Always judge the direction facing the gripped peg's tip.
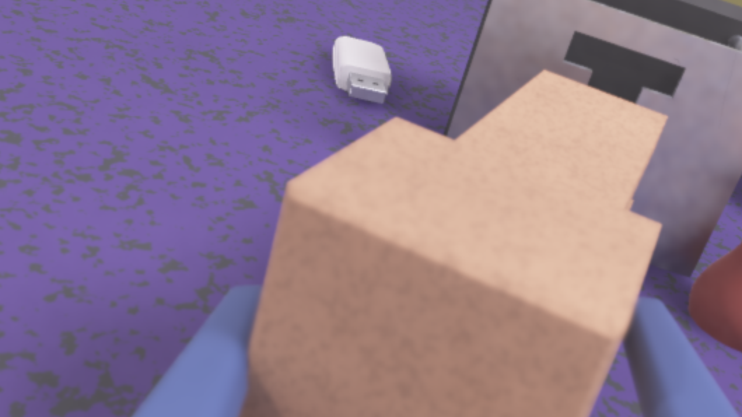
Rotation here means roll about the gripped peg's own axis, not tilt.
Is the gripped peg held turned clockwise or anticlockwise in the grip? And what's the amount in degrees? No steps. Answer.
anticlockwise, 15°
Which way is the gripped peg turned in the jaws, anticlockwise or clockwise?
anticlockwise
